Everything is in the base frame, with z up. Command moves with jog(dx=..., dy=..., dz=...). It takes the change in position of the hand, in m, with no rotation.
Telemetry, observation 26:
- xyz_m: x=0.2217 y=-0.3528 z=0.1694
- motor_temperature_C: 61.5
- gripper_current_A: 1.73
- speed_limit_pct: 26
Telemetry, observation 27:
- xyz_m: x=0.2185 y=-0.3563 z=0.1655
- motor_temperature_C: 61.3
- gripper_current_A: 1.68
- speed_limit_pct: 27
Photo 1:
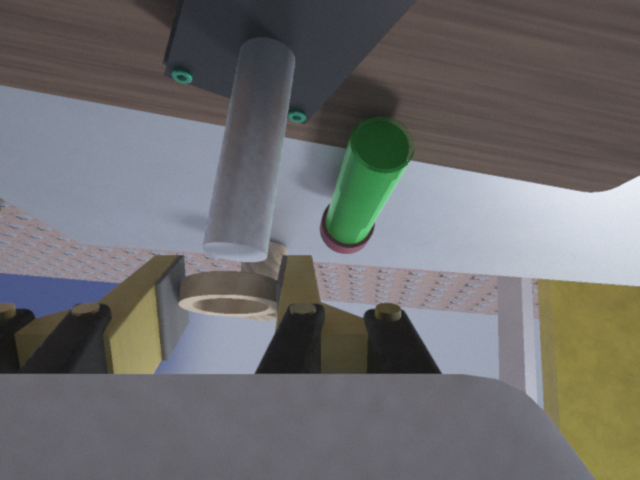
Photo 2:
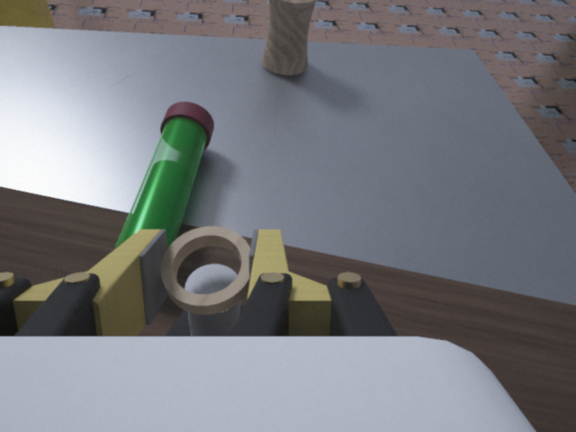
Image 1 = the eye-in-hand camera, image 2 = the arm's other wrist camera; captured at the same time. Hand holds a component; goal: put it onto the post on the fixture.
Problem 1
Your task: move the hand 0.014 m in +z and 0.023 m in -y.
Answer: jog(dx=0.0000, dy=-0.0230, dz=0.0140)
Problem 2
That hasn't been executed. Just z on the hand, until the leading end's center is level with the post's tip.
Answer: jog(dx=0.0000, dy=0.0000, dz=-0.0085)
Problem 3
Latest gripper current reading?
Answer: 1.68 A
